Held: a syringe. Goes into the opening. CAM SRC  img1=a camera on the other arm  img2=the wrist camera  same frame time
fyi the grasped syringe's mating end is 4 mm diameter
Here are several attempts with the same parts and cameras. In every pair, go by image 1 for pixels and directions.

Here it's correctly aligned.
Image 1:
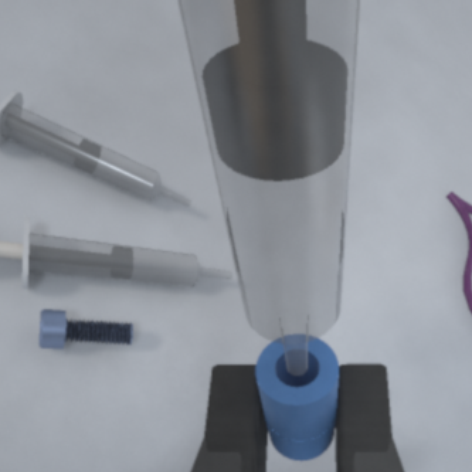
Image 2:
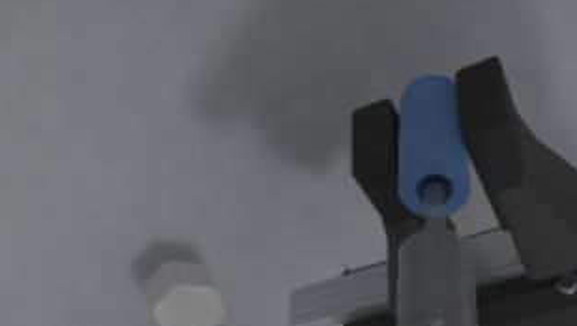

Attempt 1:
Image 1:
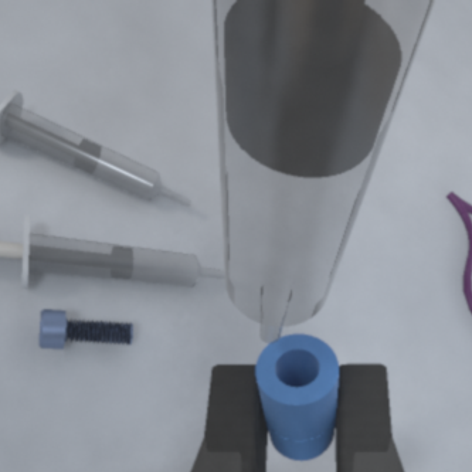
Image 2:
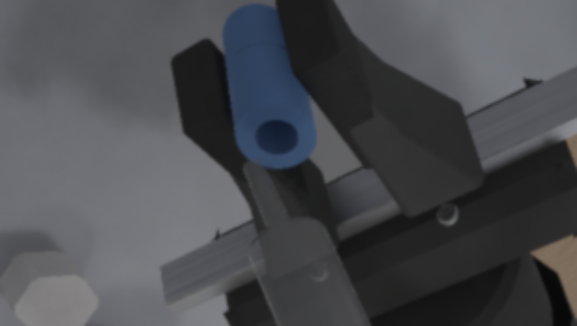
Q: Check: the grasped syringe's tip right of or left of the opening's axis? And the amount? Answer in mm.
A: 3.6 mm left
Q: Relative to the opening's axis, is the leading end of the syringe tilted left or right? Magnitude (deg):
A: 8 degrees left
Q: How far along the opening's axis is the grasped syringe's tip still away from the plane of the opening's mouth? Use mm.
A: 6.0 mm

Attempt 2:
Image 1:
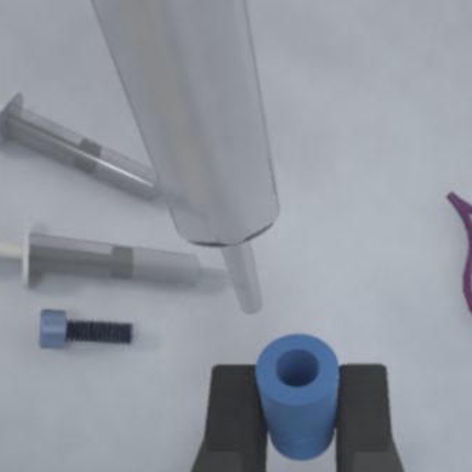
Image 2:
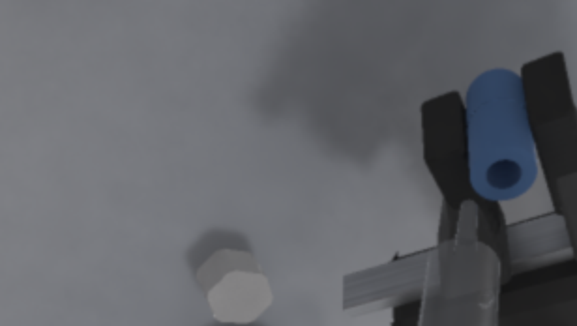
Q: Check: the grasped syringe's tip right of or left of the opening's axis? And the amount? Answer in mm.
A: 5.5 mm left
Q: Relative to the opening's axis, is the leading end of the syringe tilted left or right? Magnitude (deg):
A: 3 degrees right
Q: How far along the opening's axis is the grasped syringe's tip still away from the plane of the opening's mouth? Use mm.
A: 10.4 mm

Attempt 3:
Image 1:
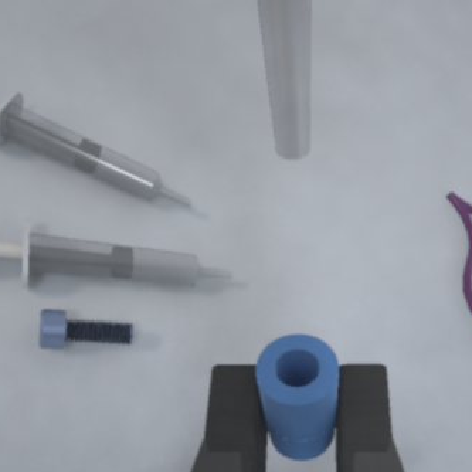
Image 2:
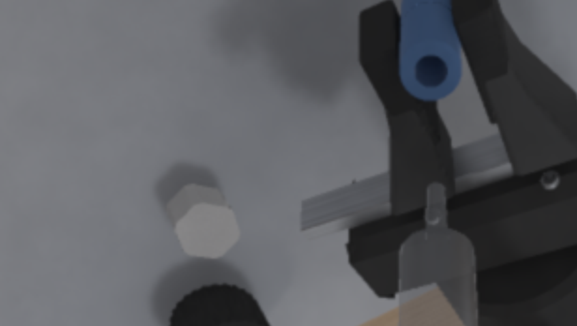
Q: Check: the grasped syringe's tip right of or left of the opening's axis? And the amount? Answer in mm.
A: 1.1 mm right
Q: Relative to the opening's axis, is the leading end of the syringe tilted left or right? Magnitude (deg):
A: 0 degrees
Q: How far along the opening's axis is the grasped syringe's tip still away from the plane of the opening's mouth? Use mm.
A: 37.1 mm
